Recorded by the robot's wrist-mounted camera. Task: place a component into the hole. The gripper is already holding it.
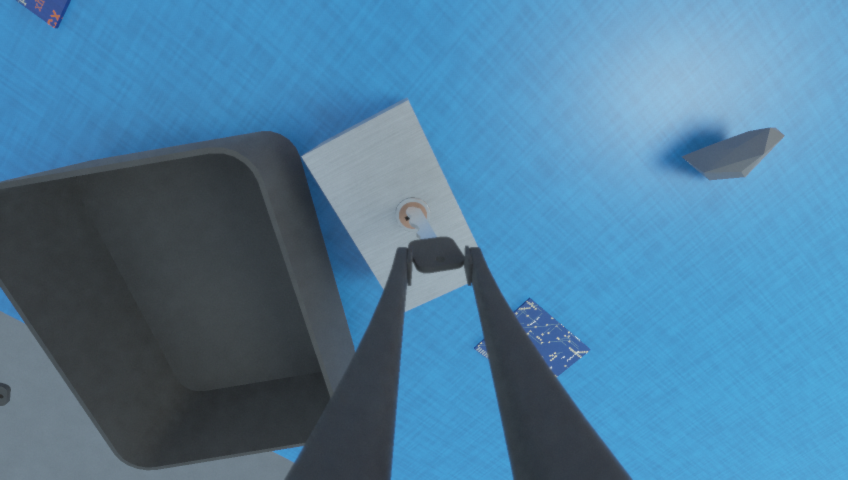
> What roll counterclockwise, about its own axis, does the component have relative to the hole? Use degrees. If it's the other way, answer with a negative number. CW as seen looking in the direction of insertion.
-26.0
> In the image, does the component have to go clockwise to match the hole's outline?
No.
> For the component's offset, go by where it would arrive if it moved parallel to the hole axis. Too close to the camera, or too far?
Too close.
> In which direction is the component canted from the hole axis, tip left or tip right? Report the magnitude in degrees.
12.8° left
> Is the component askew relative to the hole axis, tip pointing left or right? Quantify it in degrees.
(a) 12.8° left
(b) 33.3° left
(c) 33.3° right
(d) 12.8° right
a
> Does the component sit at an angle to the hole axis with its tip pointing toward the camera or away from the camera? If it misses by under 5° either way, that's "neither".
Toward
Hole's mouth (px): (413, 215)
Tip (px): (410, 208)
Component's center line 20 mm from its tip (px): (422, 229)
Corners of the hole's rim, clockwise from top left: (404, 217), (419, 209), (421, 213), (406, 221)
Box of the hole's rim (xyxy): [404, 209, 421, 221]
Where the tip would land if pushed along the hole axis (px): (410, 208)
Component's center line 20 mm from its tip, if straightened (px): (411, 222)
